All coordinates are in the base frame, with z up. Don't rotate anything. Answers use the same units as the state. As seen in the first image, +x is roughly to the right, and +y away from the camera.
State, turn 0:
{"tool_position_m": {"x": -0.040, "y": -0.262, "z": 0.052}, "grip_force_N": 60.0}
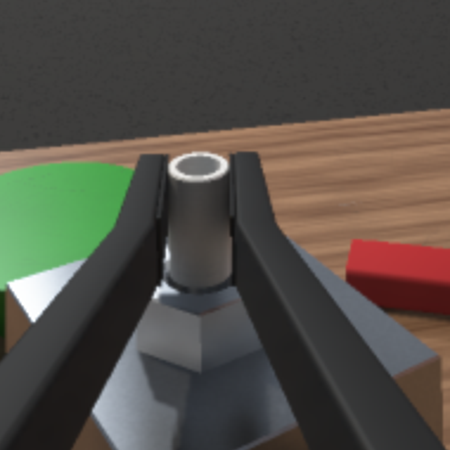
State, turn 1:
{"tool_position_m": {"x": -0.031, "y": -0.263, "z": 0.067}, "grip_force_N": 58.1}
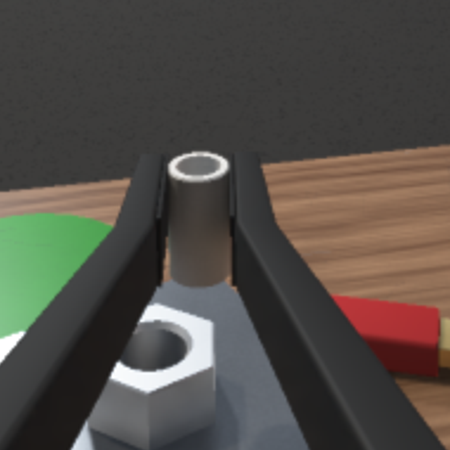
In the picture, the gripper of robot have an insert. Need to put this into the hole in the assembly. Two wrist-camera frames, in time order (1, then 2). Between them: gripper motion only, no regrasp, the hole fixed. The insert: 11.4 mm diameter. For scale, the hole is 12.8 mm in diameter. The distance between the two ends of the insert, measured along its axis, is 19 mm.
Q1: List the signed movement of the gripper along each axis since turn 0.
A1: {"x": 0.009, "y": -0.001, "z": 0.015}
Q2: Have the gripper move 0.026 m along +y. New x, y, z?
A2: {"x": -0.031, "y": -0.237, "z": 0.067}
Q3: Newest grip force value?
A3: 58.1 N
